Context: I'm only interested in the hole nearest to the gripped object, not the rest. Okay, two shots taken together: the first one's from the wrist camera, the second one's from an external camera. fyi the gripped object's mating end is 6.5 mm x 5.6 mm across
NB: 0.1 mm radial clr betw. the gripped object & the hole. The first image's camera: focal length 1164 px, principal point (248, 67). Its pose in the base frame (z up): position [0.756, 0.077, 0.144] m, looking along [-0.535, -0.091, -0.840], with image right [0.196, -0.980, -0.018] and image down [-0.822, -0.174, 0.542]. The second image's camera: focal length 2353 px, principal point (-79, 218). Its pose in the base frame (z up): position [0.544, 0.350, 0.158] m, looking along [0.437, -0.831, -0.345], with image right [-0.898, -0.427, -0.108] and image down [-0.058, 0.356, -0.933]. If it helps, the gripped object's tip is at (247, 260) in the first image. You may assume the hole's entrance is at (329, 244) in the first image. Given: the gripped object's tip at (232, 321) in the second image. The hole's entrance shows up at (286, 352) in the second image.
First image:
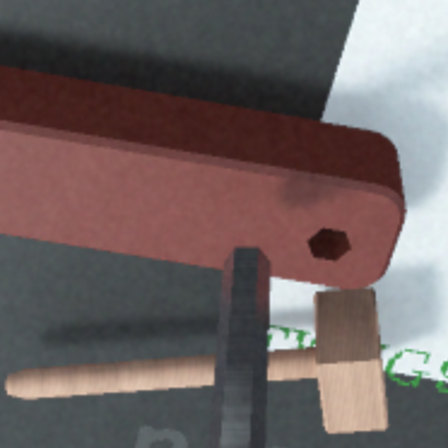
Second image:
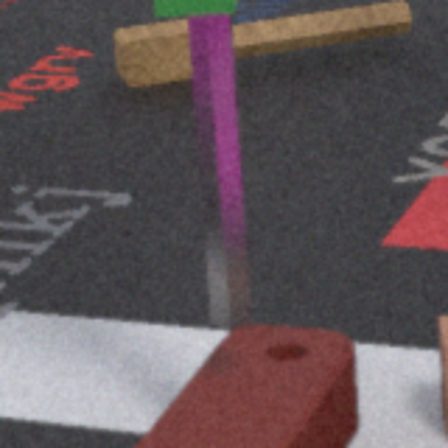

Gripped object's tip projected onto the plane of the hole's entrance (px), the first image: (248, 212)

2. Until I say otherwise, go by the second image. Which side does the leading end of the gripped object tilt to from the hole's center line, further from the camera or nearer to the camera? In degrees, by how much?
Further, 1°
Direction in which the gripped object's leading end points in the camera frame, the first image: [0.04, -0.54, 0.84]
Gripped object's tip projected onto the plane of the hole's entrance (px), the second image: (237, 385)
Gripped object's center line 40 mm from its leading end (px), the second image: (212, 54)

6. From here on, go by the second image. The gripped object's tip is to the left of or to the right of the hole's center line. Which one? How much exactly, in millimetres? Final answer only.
Left, 7.4 mm

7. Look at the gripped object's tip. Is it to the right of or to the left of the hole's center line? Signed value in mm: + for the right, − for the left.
-7.4
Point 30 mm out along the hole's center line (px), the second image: (275, 160)
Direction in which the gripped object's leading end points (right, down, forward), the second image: [0.12, 0.93, 0.36]
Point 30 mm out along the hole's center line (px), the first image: (338, 405)
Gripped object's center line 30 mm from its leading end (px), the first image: (237, 437)

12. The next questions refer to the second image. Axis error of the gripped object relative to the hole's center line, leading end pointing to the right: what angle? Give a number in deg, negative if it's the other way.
0

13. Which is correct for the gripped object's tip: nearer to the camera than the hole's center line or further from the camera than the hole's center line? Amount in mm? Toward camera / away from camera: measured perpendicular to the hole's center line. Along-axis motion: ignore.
Nearer, 10.9 mm

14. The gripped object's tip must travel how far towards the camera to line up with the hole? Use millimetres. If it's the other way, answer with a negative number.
-10.9

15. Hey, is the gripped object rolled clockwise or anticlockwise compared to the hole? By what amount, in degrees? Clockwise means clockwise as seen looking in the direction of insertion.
Anticlockwise, 13°

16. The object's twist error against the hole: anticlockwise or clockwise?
The twist error is anticlockwise.
